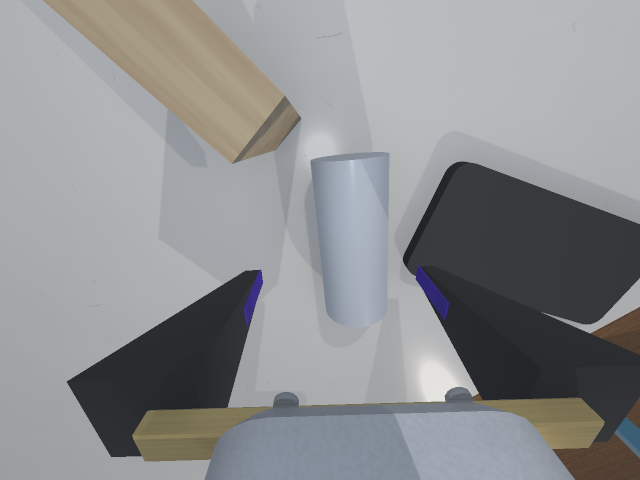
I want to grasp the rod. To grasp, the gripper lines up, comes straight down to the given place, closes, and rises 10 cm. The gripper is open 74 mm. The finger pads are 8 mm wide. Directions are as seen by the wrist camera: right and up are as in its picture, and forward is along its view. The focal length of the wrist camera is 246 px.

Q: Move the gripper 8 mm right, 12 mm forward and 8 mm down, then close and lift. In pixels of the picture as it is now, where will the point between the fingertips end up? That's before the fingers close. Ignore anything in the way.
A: (352, 285)

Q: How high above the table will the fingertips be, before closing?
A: 21 mm

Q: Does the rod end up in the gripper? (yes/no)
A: yes
